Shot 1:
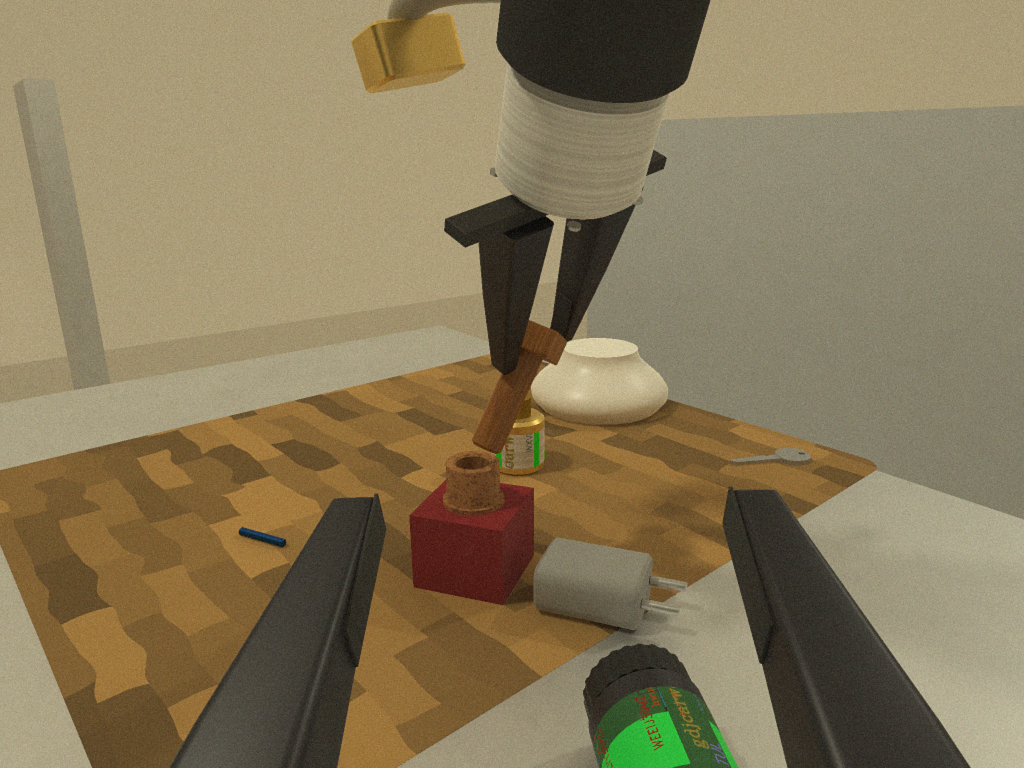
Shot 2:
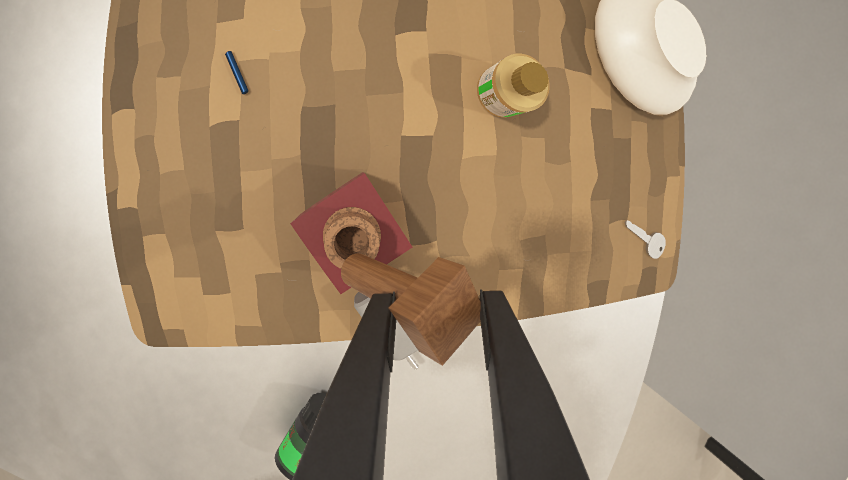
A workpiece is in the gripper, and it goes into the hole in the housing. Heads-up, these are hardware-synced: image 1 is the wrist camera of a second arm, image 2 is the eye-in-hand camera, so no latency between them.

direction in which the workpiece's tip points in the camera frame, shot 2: [-0.64, -0.19, 0.74]
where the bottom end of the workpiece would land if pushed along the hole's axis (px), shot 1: (485, 467)
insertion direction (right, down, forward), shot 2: [-0.17, -0.19, 0.97]
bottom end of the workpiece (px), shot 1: (485, 448)
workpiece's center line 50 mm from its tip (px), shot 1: (530, 348)
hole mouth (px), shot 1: (472, 461)
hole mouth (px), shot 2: (351, 244)
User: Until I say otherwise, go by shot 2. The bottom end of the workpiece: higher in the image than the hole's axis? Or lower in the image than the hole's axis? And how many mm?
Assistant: lower, 9.2 mm
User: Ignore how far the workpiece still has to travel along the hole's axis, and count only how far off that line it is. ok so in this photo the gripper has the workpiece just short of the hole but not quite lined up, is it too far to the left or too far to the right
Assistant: too far to the right
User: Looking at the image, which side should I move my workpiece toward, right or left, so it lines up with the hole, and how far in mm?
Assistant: Left, 0.8 mm
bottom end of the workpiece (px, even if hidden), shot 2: (354, 269)
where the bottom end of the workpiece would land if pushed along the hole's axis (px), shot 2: (354, 263)
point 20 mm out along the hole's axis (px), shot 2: (351, 254)
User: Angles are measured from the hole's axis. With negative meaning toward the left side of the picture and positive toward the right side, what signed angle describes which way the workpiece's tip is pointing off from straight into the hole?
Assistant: -30.1°
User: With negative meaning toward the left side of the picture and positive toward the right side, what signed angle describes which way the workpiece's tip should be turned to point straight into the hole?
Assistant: +30.1°
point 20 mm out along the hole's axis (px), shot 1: (471, 421)
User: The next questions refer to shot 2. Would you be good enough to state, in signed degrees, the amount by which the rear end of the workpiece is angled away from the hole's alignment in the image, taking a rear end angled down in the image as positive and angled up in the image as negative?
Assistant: +2.2°
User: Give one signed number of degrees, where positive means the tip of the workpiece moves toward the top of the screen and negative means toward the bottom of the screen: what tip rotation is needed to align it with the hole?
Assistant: -2.2
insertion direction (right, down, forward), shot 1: [0.01, 0.95, 0.31]
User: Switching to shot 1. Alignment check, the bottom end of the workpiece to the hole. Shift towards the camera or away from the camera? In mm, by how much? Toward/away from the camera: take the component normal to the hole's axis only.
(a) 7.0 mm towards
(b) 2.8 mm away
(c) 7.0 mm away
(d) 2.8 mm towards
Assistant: c
